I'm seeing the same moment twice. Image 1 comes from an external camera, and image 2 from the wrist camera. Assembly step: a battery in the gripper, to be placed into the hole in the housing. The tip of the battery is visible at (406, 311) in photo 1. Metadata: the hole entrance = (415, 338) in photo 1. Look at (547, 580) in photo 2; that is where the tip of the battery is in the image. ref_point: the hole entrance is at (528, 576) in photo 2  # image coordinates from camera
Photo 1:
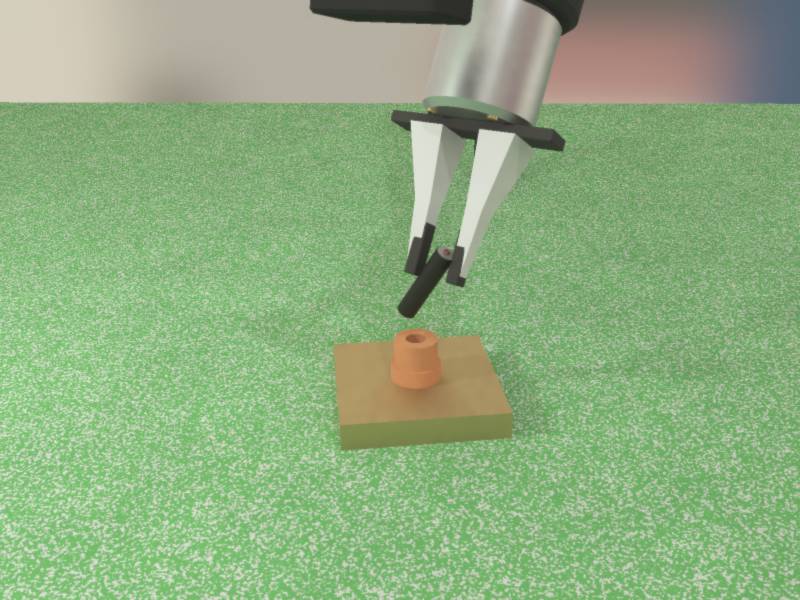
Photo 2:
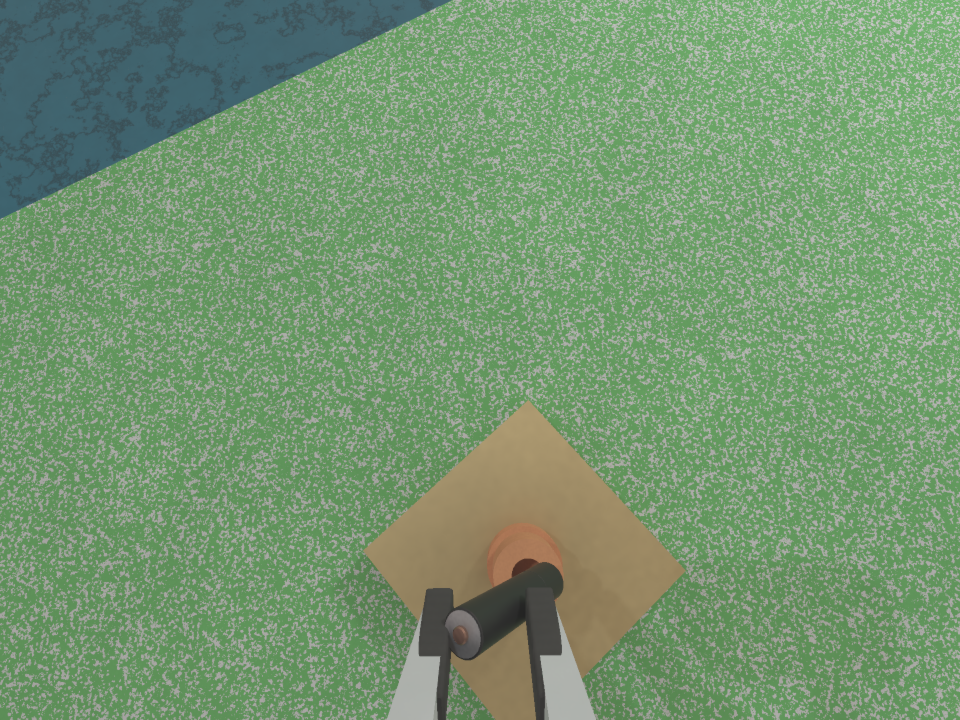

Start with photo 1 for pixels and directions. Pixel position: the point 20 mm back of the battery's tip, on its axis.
(423, 285)
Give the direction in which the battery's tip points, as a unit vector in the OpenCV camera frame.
[-0.44, 0.66, 0.61]
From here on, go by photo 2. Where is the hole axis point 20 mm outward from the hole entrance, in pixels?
(534, 594)
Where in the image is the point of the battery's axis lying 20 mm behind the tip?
(515, 600)
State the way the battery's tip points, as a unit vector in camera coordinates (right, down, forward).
[0.54, 0.14, 0.83]
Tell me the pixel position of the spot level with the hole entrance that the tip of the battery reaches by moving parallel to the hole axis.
(541, 567)
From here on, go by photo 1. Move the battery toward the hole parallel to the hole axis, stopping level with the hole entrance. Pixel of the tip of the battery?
(406, 338)
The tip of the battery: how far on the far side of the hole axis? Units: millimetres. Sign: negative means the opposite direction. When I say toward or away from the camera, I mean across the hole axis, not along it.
0
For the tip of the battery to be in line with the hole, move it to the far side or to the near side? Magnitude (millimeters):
0 mm
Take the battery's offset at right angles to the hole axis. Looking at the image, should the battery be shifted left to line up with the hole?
No
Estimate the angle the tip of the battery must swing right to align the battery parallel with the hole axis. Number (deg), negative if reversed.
27.2
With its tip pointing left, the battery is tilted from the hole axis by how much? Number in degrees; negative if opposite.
27.2
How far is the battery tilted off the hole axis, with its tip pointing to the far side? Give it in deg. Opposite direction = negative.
18.0
